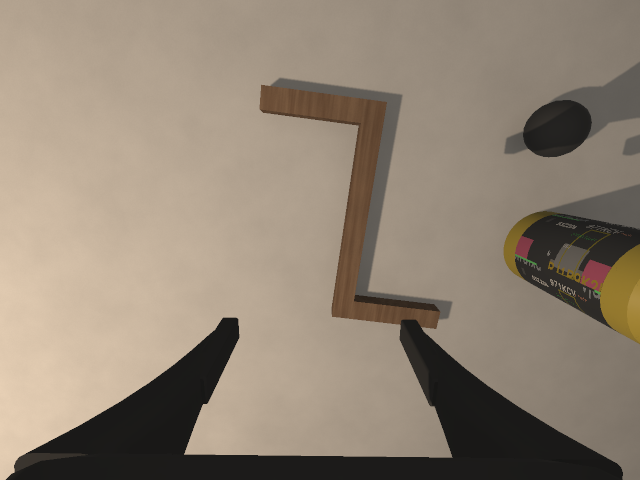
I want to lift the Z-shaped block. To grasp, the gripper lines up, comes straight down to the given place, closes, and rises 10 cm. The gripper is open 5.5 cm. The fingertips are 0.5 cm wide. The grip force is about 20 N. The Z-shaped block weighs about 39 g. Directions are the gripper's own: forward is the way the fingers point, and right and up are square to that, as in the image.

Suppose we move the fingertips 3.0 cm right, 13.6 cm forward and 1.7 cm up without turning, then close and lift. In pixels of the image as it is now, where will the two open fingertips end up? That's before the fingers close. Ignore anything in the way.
(323, 215) and (395, 216)

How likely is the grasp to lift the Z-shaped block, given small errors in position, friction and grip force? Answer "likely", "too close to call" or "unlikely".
likely

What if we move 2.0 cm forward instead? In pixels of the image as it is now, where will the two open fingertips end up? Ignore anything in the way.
(252, 302) and (387, 303)

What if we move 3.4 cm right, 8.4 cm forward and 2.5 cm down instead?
(330, 293) and (417, 294)

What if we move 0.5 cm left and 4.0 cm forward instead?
(251, 283) and (367, 284)

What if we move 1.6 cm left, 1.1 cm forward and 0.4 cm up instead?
(204, 302) and (351, 304)
